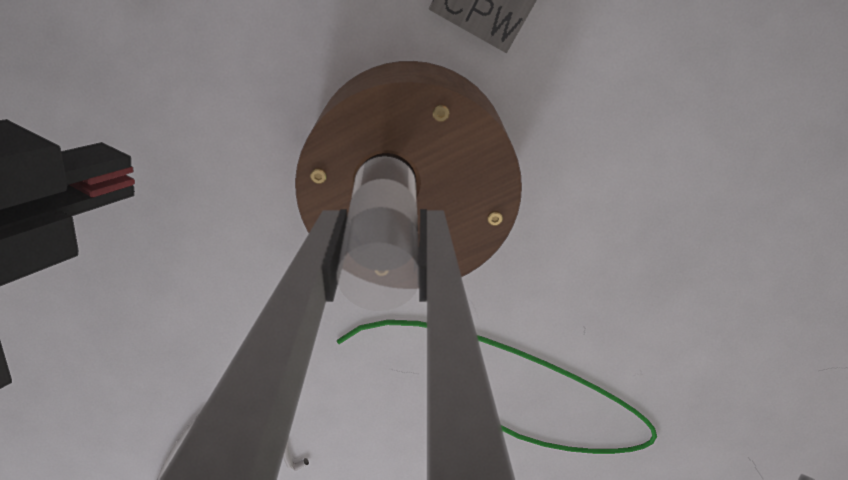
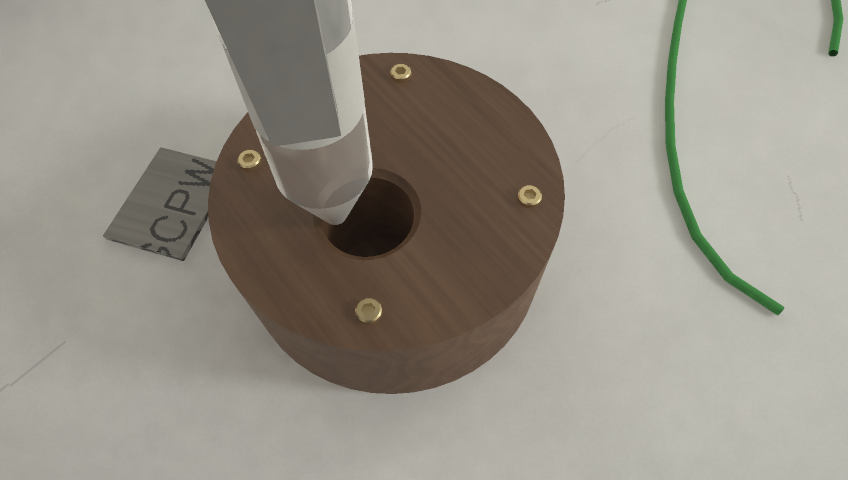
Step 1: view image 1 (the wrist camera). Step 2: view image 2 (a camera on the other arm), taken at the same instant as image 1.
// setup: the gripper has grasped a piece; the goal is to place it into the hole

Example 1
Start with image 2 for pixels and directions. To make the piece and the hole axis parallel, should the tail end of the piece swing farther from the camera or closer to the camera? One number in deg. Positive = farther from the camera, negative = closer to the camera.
-1.6
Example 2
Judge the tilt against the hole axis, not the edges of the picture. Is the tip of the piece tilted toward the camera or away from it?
toward
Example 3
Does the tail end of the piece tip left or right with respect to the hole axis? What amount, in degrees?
0.5° right
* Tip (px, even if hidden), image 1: [386, 164]
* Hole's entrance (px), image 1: [386, 182]
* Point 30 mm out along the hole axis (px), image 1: [381, 223]
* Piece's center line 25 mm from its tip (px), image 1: [384, 196]
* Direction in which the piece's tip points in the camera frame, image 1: [-0.04, -0.50, 0.86]
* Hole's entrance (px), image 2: [367, 211]
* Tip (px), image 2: [335, 215]
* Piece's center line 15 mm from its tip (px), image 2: [325, 173]
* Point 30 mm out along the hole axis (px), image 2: [350, 119]
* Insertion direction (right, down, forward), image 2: [0.01, 0.48, 0.88]
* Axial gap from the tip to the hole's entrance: 0 mm
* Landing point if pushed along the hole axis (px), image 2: [335, 216]
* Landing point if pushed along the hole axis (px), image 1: [386, 164]
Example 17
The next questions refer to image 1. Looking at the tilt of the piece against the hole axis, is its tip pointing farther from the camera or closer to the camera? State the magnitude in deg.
0.1° closer
